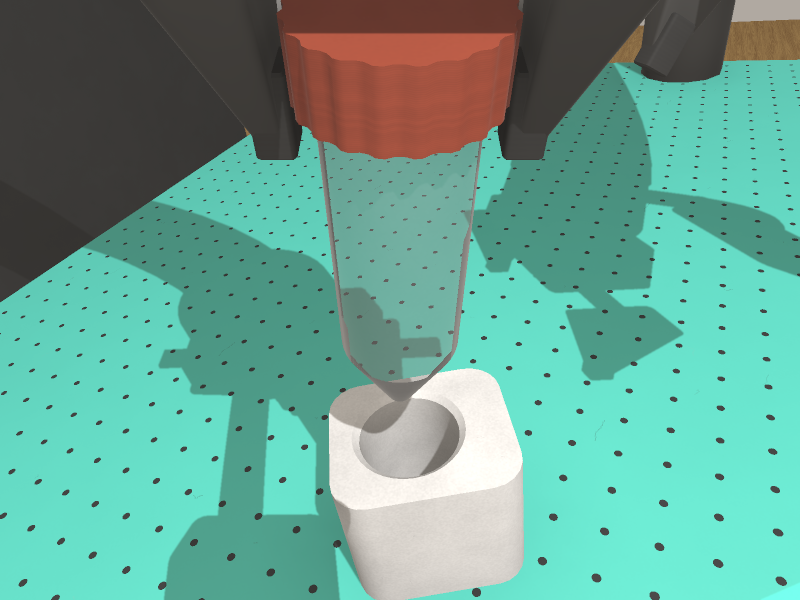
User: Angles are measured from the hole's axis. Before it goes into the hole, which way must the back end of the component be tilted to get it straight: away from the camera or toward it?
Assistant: The back end must be tilted 13° away from the camera.

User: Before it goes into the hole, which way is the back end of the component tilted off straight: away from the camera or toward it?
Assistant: The back end is tilted 13° toward the camera.

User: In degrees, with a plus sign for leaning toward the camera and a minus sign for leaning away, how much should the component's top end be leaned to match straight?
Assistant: -13°

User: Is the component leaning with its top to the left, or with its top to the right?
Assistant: Top to the right

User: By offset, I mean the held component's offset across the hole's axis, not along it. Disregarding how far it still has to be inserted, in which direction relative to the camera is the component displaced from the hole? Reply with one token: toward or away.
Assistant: toward

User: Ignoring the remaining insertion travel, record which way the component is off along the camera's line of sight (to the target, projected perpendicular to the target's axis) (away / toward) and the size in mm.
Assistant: Toward, 4.5 mm
